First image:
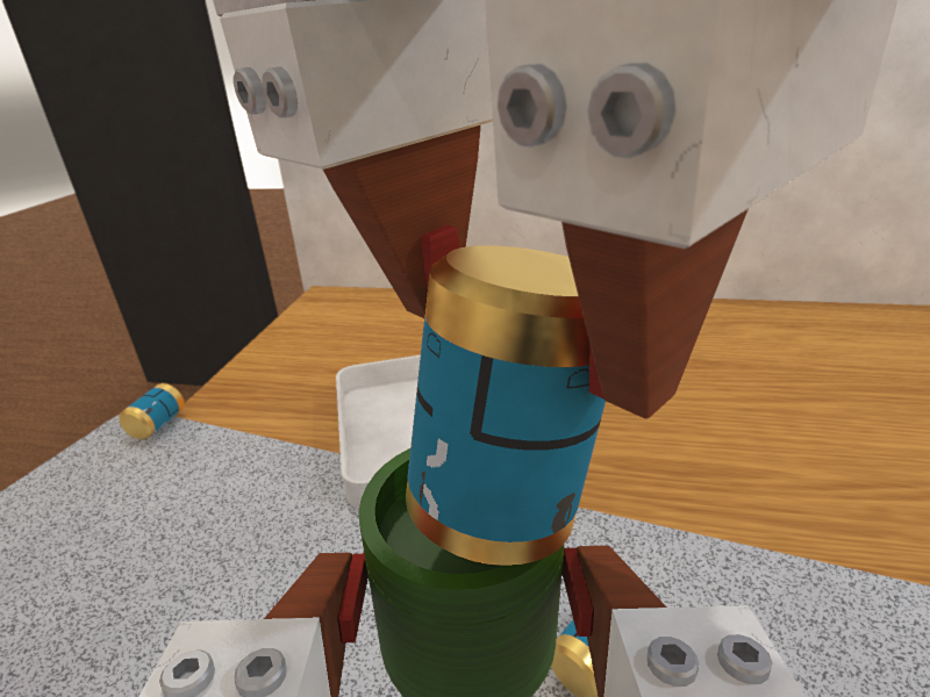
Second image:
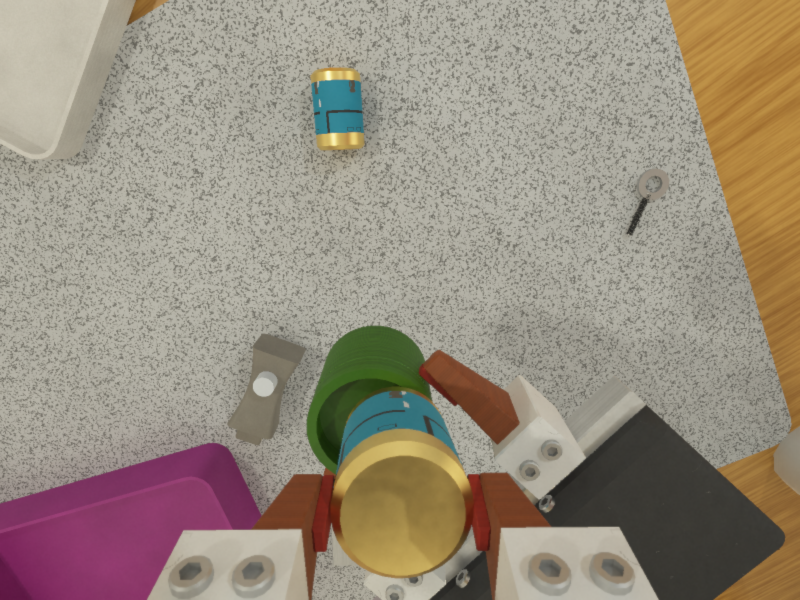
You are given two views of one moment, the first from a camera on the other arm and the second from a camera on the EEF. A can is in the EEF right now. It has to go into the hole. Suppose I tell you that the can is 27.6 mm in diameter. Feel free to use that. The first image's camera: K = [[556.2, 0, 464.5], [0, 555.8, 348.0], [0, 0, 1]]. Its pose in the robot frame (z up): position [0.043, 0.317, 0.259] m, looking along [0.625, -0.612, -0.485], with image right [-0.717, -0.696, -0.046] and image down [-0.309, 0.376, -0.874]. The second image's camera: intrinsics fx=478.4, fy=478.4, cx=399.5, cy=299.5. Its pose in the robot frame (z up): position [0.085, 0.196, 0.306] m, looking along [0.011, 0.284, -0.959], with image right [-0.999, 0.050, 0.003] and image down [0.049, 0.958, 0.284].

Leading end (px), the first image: [487, 511]
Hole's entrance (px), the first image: [462, 500]
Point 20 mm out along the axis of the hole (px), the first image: [458, 406]
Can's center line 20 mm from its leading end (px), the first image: [506, 405]
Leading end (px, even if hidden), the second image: [394, 433]
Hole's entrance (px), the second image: [371, 428]
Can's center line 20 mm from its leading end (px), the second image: [398, 465]
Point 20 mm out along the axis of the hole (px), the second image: [367, 473]
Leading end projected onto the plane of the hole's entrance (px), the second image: [394, 429]
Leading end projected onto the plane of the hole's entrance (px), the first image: [488, 521]

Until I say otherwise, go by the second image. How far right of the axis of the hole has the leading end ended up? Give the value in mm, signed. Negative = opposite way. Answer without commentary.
7

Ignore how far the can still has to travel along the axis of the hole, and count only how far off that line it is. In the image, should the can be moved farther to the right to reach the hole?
No

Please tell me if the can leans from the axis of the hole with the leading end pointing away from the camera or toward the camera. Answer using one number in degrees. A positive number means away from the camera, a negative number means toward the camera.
11

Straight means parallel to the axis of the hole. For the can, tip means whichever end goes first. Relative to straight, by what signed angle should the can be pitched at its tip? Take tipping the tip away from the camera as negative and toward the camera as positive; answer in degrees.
+11°

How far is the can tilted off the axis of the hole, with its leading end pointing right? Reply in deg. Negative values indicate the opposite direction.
-1

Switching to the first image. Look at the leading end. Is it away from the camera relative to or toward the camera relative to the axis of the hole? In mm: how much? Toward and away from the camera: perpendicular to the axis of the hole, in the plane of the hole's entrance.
Toward, 5 mm

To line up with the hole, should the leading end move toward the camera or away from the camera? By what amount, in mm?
Away, 5 mm

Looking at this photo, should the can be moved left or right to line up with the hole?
It should be moved left.

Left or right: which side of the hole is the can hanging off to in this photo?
right
